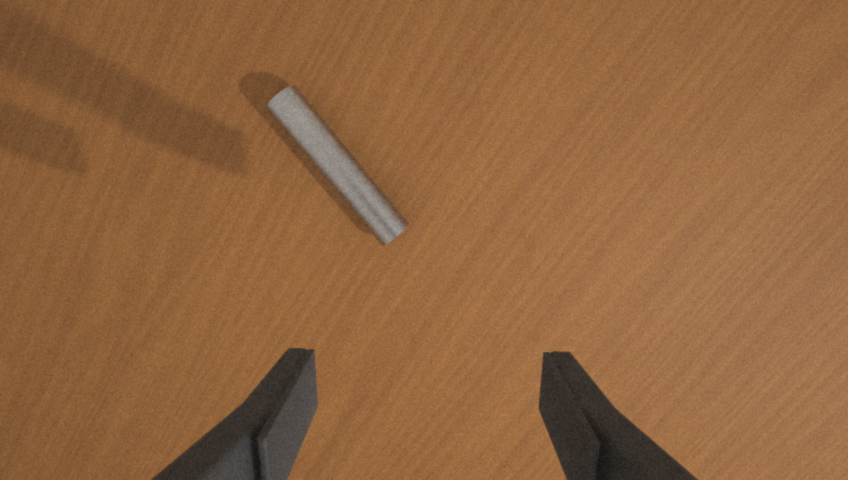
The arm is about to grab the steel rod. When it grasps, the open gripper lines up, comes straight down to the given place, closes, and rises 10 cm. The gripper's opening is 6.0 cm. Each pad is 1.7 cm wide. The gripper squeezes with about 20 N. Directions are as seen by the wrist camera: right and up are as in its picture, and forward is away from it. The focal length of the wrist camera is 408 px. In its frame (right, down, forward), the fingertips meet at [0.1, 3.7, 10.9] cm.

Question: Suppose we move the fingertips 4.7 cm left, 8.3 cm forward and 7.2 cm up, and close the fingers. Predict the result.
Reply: It's held firmly, and lifts cleanly.

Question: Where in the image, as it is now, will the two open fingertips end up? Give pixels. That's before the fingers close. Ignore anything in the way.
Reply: [263, 166] and [389, 167]
